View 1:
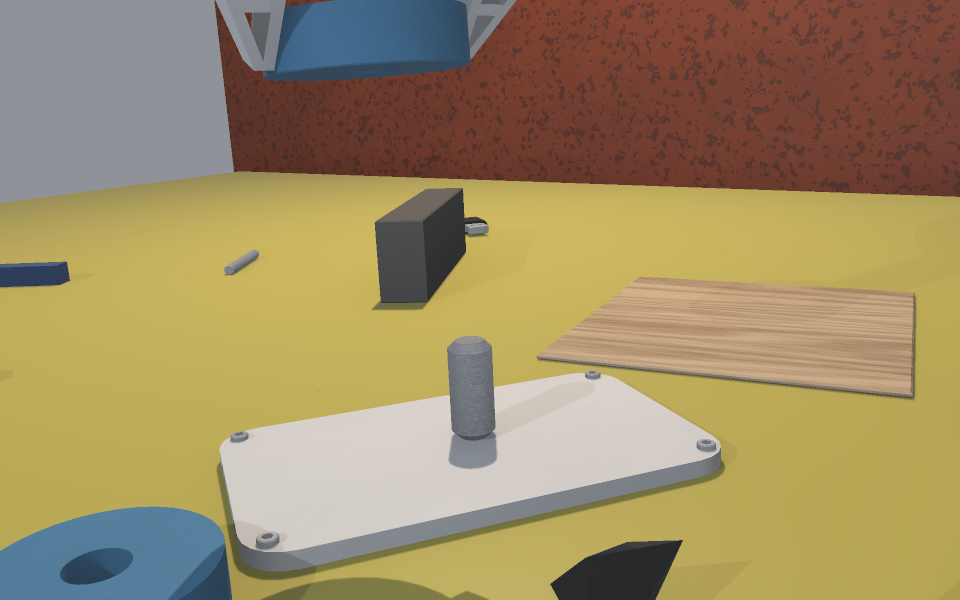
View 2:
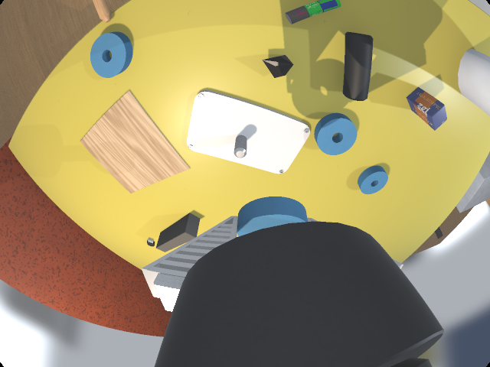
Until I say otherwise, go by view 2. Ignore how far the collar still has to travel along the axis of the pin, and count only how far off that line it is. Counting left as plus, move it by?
24 mm
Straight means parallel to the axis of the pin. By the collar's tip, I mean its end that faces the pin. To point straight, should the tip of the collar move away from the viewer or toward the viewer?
away
